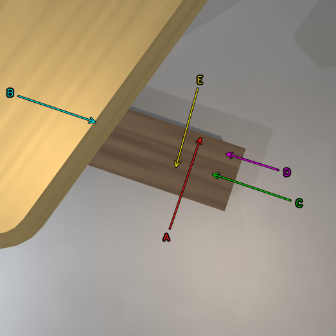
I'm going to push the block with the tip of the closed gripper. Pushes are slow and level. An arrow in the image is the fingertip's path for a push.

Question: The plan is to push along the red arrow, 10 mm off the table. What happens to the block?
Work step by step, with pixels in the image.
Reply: The push goes from [169, 228] to [200, 138].
In the image, it goes mostly up.
The center of mass is at [150, 153].
The push's line passes right of the center of mass.
Pushing up, right of the center of mass, turns it counterclockwise.
Answer: It slides, and turns counterclockwise by about 50° (seen from above).
